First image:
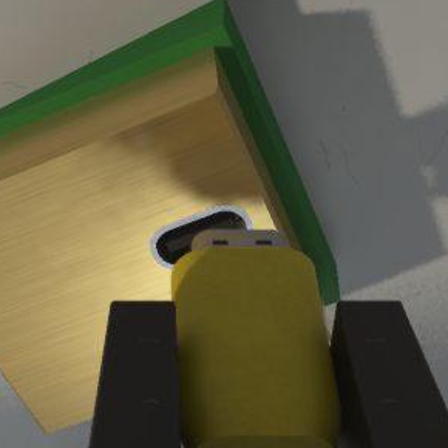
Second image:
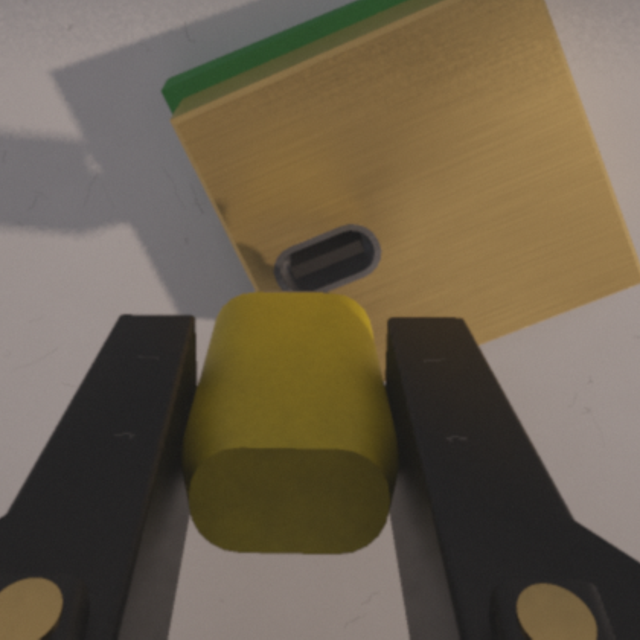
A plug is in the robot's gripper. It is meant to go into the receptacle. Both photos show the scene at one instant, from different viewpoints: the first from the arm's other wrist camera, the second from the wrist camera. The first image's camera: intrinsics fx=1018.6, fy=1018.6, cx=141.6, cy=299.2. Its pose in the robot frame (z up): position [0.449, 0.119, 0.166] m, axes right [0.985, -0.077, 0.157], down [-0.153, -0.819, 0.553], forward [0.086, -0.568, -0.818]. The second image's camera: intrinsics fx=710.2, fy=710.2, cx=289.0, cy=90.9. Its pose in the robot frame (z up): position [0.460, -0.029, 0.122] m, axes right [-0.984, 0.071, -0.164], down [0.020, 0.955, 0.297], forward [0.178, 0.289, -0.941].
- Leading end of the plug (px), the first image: (238,244)
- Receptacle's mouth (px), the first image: (201,238)
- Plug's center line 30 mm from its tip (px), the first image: (255,391)
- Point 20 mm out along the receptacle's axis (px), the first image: (207,313)
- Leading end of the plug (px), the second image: (293,312)
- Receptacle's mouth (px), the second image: (327,262)
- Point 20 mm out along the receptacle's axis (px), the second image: (334,332)
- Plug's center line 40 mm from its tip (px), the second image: (289,490)
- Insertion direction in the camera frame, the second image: [0.01, -0.23, 0.97]
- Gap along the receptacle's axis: 8.0 mm
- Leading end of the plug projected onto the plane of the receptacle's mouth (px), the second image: (293,286)
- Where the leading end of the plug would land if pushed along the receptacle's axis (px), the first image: (235,216)
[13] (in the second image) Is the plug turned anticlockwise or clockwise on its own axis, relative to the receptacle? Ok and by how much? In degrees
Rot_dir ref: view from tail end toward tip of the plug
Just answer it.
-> Clockwise, 24°
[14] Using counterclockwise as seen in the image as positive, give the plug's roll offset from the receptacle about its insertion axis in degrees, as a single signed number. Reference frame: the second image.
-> -24
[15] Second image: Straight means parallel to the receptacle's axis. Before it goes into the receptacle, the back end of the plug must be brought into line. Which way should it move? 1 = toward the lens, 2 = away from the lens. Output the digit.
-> 2
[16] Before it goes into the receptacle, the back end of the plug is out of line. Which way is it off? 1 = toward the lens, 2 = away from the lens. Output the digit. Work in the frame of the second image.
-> 1
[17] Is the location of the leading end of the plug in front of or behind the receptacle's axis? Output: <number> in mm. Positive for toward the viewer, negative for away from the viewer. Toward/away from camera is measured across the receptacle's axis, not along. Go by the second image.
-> -4.0
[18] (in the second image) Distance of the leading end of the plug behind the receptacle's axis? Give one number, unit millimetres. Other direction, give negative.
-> 4.0
